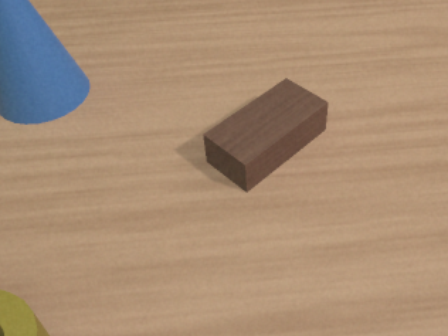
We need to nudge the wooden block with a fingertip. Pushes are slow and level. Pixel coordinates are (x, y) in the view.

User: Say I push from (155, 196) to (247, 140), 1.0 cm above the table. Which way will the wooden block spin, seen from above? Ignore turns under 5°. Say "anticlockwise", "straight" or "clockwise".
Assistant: straight
